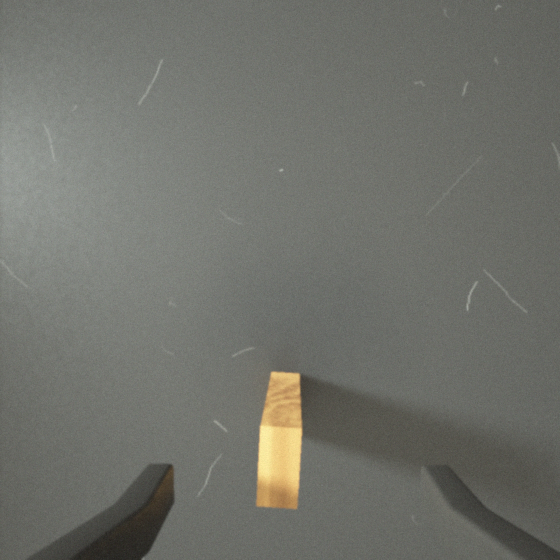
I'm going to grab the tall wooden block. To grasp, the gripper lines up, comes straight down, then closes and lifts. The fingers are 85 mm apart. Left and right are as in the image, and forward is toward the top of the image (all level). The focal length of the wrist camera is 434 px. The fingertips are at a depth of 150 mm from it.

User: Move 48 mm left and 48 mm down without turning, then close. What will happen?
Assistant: A finger hits the tall wooden block on the way in.

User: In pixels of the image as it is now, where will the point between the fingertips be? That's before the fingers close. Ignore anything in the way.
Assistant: (191, 429)

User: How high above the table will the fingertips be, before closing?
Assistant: 39 mm

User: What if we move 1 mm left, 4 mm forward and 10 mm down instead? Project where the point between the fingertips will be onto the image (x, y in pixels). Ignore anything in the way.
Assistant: (292, 461)

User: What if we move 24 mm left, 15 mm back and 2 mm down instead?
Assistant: (227, 523)
